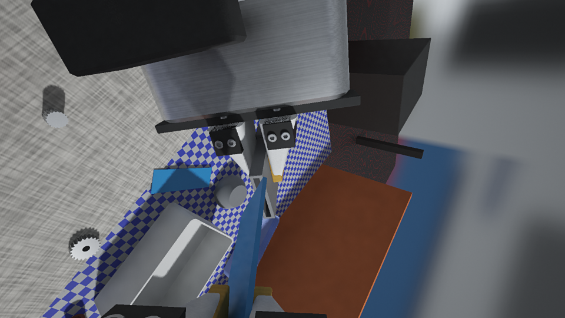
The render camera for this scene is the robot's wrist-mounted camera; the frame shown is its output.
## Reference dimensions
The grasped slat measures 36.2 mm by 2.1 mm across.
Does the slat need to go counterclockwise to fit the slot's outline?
Yes
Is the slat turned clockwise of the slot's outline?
Yes.
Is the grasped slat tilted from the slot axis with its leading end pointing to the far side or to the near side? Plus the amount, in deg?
Near side, 1 deg
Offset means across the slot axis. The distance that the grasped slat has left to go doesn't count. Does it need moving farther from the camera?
Yes.
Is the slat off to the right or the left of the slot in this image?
The left
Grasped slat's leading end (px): (253, 198)
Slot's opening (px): (262, 199)
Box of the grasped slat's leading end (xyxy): [241, 176, 267, 216]
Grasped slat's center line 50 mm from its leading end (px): (235, 303)
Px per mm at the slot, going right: 1.5
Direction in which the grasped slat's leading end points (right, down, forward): [0.03, -0.65, 0.76]
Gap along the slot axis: 16.7 mm
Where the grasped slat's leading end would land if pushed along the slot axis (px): (257, 176)
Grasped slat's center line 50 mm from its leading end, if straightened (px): (233, 301)
